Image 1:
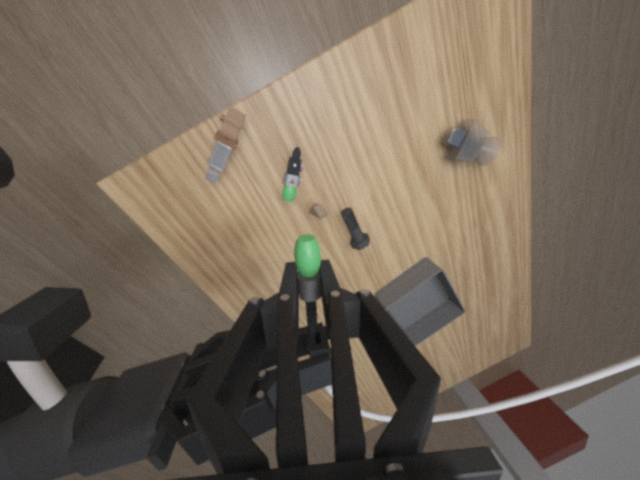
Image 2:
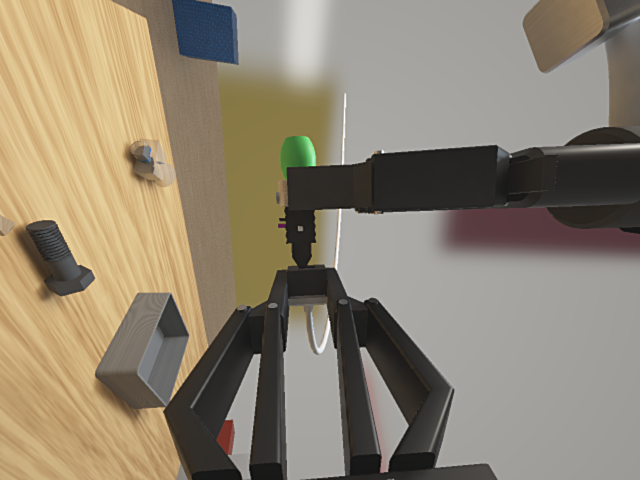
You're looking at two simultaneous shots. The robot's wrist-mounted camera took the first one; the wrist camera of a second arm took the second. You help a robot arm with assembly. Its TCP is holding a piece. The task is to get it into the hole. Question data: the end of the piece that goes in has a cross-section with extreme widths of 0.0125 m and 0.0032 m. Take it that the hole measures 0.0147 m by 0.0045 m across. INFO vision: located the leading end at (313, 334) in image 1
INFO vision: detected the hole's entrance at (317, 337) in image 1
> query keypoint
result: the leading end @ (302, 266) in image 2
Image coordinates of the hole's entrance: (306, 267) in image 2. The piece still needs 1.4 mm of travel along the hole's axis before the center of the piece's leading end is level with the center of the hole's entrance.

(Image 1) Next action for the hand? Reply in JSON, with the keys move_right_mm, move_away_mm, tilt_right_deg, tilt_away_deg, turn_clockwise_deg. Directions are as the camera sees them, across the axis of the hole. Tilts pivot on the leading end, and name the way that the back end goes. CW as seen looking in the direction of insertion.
{"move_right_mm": 3.5, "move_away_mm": -2.3, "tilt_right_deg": 0, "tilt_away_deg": 0, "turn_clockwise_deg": -3}
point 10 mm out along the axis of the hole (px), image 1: (317, 326)
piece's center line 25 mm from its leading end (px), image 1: (311, 306)
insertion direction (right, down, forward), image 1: [0.05, 0.92, 0.38]
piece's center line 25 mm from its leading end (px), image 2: (300, 227)
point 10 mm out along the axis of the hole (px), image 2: (305, 252)
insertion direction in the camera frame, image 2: [0.04, 0.99, 0.14]
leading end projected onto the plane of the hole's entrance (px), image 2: (302, 268)
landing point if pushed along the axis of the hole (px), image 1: (313, 335)
